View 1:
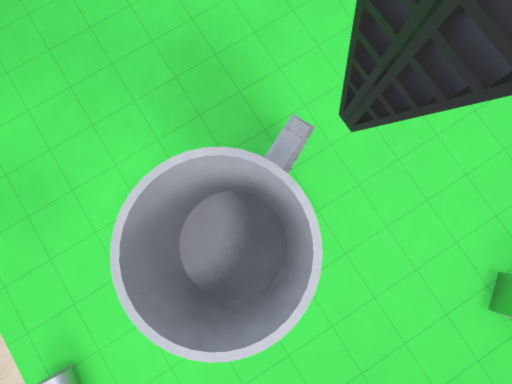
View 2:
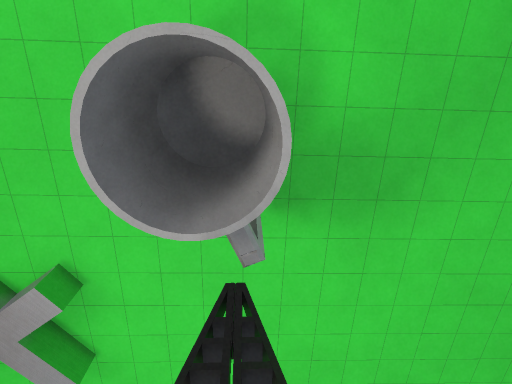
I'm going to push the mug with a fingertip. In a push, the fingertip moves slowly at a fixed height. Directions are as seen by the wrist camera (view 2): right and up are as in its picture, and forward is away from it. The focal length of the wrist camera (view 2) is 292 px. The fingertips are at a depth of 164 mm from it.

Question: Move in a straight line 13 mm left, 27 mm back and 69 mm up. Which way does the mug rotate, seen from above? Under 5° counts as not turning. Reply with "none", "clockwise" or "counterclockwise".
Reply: none

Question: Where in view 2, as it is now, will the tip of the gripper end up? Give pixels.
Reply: (202, 162)

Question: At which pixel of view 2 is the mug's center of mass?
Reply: (208, 133)

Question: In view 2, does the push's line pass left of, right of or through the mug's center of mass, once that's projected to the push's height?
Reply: Through it
